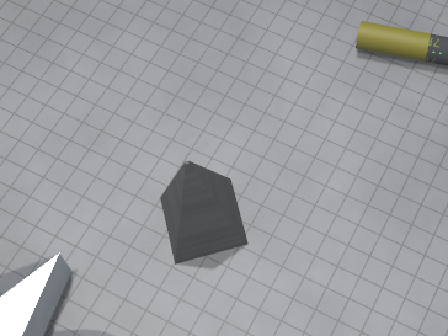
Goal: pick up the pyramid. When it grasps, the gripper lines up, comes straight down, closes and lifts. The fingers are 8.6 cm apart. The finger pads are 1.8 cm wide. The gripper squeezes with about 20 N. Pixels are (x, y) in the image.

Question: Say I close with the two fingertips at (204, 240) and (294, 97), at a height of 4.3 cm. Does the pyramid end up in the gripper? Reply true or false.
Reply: false
